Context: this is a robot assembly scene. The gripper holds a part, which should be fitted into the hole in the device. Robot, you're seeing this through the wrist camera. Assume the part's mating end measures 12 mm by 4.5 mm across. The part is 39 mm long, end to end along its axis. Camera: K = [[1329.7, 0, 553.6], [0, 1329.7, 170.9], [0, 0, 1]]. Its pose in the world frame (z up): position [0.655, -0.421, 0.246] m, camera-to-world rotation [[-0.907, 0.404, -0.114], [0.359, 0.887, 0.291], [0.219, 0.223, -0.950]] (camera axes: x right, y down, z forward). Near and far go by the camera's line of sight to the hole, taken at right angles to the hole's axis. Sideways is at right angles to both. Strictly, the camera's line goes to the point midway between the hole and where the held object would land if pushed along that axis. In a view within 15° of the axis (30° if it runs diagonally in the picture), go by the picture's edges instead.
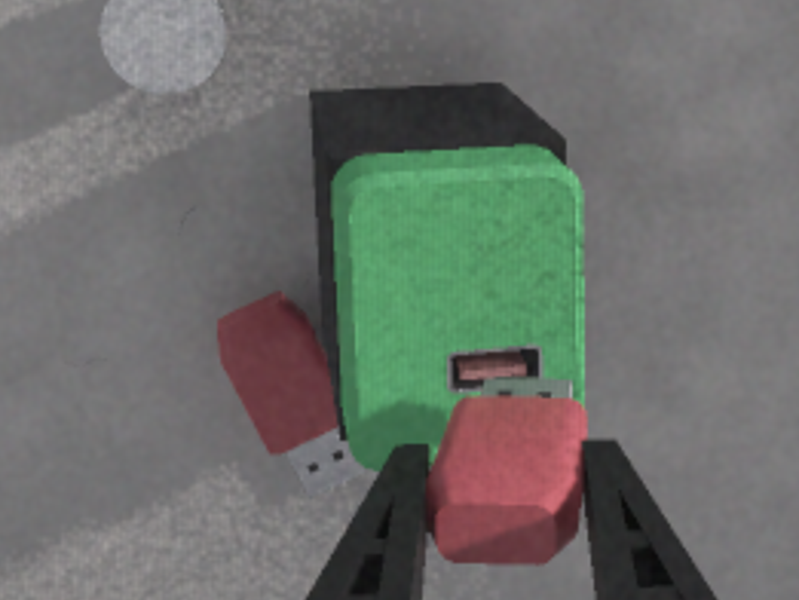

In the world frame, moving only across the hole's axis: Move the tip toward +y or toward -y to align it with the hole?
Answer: -y
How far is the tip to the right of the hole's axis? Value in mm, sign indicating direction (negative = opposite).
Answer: 3
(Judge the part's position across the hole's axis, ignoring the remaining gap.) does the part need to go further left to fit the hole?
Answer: yes
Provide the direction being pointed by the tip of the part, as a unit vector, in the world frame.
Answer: [-0.27, 0.10, -0.96]
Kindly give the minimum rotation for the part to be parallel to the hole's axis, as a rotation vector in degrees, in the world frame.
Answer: [-6, -16, 0]
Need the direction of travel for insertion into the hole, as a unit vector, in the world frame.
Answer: [0.00, 0.00, -1.00]
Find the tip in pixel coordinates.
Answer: (528, 392)
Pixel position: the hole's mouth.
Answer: (495, 369)
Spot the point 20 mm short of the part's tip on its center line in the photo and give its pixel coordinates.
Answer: (513, 457)
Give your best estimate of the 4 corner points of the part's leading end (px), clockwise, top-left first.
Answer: (484, 376), (572, 378), (572, 409), (485, 407)
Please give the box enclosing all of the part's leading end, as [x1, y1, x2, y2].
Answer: [484, 376, 572, 409]
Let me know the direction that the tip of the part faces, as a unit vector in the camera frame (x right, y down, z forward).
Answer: [0.07, -0.24, 0.97]
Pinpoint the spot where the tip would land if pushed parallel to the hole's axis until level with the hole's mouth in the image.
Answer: (516, 369)
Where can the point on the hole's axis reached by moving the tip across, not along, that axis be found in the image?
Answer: (506, 392)
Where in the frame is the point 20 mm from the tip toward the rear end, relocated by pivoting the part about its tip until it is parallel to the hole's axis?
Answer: (561, 454)
